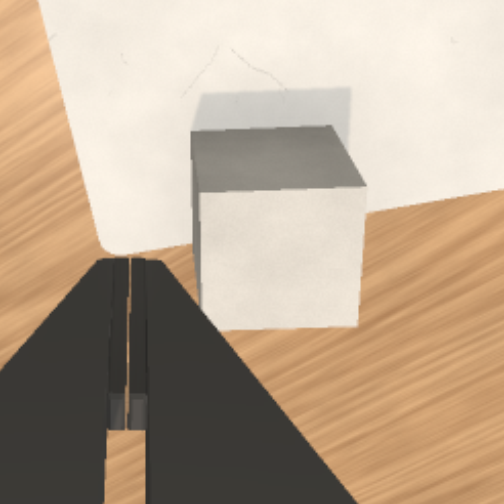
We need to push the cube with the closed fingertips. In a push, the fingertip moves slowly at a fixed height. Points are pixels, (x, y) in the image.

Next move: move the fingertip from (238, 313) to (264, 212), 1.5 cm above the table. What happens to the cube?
It slides along with almost no turn.
